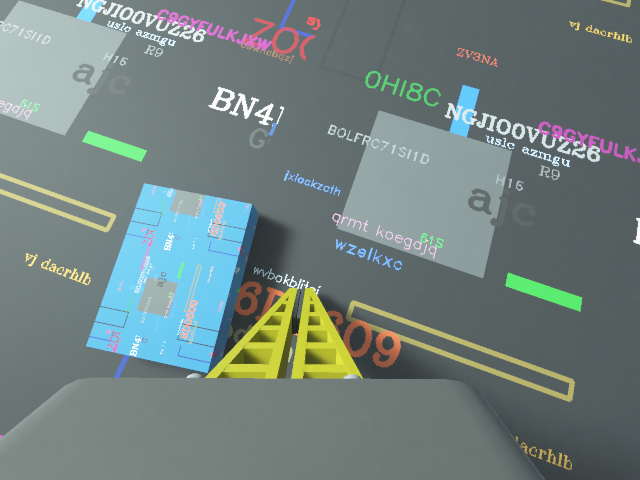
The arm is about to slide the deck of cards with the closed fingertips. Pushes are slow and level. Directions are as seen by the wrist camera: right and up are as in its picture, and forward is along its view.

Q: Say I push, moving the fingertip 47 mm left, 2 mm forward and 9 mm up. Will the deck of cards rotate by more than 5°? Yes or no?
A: No
